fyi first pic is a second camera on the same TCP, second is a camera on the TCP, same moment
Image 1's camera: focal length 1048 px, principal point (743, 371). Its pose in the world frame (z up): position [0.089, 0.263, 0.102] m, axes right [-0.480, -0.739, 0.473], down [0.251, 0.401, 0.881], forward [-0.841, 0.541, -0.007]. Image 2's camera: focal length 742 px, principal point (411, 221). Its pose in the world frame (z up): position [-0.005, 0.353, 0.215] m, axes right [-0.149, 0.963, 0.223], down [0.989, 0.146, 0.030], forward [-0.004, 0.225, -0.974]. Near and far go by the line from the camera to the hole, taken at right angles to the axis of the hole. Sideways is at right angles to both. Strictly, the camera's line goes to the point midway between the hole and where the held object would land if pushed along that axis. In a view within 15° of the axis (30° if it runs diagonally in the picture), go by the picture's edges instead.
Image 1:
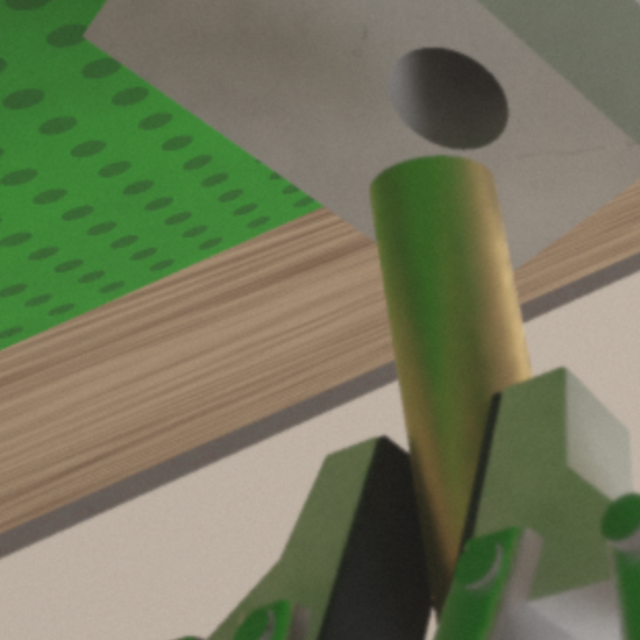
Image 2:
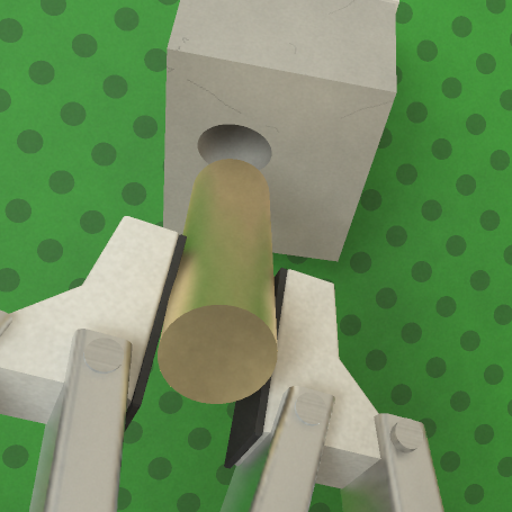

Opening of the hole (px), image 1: (448, 100)
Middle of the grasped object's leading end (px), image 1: (432, 188)
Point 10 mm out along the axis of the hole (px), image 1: (427, 147)
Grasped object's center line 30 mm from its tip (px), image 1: (474, 421)
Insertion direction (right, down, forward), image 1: [0.08, -0.75, 0.66]
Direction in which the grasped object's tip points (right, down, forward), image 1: [-0.24, -0.93, 0.29]
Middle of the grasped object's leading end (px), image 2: (231, 194)
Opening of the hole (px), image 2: (234, 150)
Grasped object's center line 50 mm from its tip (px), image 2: (220, 325)
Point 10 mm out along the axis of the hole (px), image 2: (228, 186)
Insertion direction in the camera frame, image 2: [-0.02, -0.79, 0.61]
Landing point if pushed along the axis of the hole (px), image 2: (239, 141)
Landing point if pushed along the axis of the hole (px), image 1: (463, 118)
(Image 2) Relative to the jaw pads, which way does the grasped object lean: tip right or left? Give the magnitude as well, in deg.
Right, 2°
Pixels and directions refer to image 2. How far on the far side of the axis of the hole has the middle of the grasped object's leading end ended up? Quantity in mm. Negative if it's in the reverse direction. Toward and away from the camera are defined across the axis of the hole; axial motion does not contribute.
-2.9
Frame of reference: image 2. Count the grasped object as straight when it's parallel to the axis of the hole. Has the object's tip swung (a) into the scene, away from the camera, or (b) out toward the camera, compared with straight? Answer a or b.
a
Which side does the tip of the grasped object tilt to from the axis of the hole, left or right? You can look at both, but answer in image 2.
Left
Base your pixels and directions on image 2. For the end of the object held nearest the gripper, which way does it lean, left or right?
right
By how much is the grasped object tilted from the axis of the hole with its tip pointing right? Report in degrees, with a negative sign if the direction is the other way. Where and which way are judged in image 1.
-28
